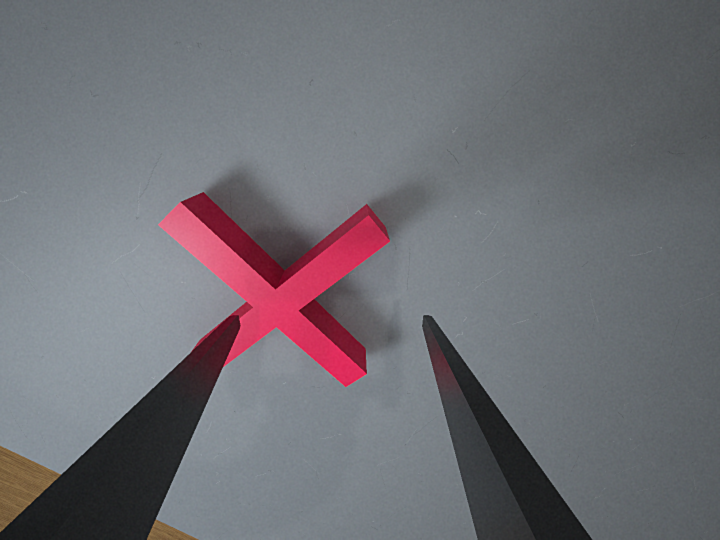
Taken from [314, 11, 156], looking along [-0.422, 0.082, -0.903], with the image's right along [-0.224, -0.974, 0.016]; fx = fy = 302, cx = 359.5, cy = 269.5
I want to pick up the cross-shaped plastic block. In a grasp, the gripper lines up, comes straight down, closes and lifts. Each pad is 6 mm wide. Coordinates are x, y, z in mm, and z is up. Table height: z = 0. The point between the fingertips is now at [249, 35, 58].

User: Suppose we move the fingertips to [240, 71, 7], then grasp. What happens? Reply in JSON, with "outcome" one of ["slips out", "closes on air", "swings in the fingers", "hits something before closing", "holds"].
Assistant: {"outcome": "holds"}
